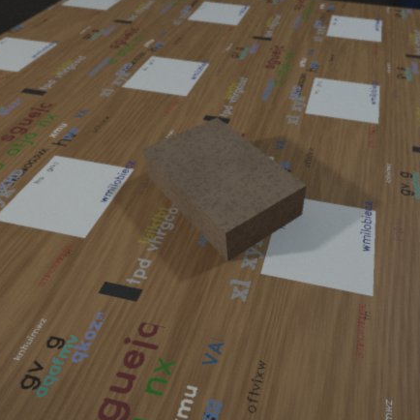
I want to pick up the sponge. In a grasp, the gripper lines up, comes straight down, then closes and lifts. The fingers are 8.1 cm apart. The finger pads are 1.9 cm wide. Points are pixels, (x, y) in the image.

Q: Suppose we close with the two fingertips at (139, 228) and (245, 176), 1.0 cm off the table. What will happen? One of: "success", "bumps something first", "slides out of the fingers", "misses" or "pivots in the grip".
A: bumps something first
